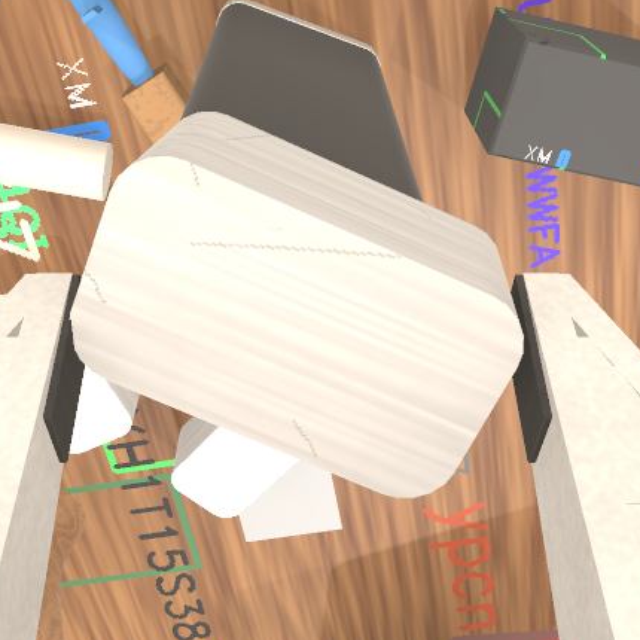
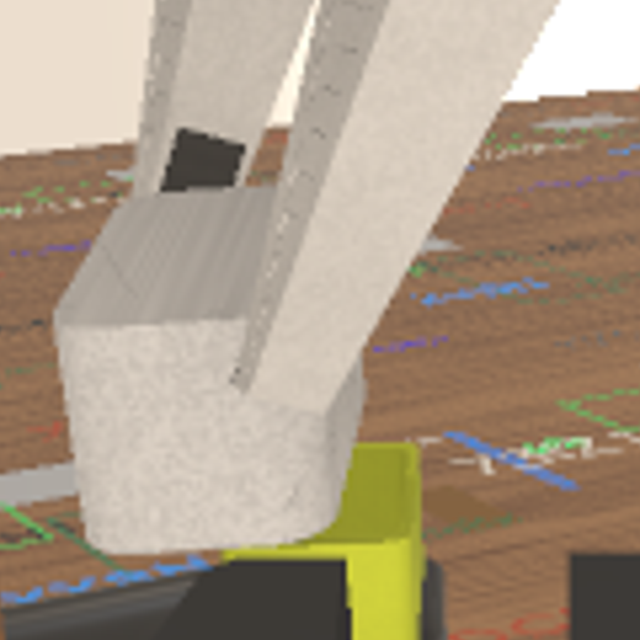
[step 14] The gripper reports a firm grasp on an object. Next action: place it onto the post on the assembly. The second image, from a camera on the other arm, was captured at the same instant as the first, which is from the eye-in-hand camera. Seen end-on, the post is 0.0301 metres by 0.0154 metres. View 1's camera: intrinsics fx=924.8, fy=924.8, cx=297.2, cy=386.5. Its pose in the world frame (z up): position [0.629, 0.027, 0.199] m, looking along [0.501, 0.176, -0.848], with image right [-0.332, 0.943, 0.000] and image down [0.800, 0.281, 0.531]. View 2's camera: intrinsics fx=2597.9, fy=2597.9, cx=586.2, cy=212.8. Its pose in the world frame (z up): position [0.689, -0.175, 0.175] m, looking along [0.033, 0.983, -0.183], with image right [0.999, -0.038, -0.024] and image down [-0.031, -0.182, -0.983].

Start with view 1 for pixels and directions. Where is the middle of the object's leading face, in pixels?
(311, 263)
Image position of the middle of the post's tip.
(284, 314)
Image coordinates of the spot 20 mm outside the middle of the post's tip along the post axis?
(282, 419)
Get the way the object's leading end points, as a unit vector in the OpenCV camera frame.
[0.10, -0.44, 0.89]
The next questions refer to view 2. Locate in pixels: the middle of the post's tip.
(325, 491)
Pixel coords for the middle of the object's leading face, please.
(234, 463)
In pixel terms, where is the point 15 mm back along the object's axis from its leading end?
(212, 299)
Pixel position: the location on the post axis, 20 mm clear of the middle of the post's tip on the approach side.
(315, 263)
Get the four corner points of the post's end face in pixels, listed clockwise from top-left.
(251, 446), (419, 441), (410, 541), (218, 548)
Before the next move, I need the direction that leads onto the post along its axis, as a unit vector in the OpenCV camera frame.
[0.02, 0.98, 0.18]
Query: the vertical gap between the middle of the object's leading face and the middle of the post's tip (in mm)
2.7 mm
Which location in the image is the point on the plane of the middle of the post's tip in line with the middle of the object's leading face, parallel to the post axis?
(235, 493)
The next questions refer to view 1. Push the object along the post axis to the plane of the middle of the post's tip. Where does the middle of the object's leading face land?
(311, 252)
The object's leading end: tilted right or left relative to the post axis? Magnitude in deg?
right, 6°
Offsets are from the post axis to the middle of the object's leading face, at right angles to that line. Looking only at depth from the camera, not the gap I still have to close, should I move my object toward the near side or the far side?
Toward the far side.
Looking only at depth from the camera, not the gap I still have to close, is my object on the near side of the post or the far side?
It's on the near side.
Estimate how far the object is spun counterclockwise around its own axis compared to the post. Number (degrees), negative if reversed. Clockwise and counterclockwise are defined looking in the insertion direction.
-3
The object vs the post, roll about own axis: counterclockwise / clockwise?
clockwise
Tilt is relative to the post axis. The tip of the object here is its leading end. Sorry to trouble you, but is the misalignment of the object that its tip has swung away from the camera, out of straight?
Yes
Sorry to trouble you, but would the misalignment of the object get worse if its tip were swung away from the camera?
Yes
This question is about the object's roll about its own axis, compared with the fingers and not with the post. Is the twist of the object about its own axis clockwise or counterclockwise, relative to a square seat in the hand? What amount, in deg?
clockwise, 23°
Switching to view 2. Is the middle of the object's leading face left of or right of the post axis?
left
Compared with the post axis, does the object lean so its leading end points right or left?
right
